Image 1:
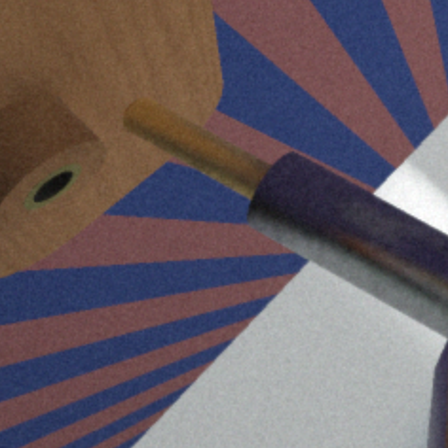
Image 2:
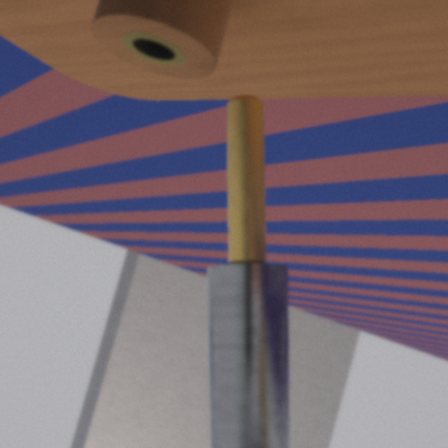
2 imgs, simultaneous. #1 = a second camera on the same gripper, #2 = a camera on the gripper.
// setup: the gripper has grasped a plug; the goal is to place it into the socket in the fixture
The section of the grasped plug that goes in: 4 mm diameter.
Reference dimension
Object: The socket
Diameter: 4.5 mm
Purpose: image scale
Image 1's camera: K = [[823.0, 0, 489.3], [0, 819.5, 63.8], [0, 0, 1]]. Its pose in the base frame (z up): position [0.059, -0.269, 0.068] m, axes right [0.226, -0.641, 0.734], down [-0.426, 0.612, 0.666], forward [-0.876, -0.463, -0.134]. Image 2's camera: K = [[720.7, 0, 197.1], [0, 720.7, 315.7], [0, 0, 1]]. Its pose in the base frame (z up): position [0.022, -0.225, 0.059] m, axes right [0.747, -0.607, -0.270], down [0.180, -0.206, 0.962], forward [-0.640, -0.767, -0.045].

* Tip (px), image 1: [132, 111]
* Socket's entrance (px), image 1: [53, 186]
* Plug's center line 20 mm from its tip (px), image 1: [290, 198]
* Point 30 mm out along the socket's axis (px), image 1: [253, 392]
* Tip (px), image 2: [244, 98]
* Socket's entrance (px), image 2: [154, 49]
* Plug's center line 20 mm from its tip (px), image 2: [247, 285]
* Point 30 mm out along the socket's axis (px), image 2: [70, 338]
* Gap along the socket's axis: 0.5 mm
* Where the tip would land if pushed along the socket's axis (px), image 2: [246, 94]
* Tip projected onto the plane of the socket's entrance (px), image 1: [129, 107]

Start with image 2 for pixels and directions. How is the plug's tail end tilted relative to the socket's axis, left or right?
Right

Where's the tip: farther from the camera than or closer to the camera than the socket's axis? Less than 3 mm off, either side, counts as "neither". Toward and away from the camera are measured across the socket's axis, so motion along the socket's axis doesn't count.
Farther

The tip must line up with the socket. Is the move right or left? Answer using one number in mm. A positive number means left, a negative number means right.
10.4

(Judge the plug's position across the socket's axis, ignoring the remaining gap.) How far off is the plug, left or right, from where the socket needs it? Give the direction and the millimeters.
10.4 mm right

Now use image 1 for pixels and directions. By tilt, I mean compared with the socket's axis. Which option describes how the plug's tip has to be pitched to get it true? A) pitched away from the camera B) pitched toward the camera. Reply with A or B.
B

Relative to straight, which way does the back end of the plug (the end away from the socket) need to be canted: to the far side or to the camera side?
Far side
